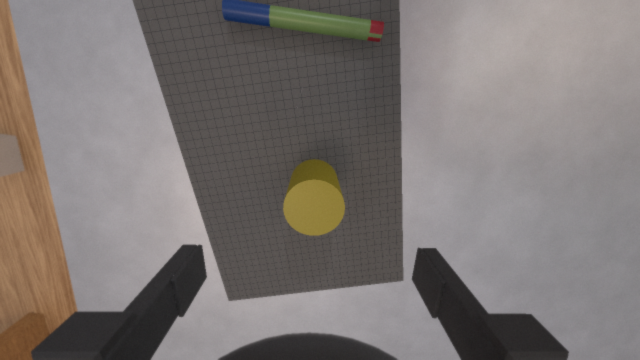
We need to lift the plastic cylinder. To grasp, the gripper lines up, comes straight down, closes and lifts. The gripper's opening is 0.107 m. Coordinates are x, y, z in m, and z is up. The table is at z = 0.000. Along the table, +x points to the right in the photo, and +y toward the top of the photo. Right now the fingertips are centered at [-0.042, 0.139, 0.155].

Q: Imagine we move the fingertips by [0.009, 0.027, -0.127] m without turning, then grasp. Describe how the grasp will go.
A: The fingers miss it, and close on air.

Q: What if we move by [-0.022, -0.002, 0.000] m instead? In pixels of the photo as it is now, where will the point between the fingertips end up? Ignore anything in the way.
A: [267, 265]

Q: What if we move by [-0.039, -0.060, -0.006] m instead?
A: [248, 338]

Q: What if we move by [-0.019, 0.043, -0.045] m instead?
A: [281, 158]

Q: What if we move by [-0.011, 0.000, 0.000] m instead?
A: [289, 262]

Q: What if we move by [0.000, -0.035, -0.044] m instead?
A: [312, 264]

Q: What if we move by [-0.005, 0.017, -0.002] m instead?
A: [300, 230]

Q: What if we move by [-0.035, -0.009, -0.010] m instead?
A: [249, 264]

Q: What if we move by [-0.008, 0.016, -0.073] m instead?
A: [302, 184]
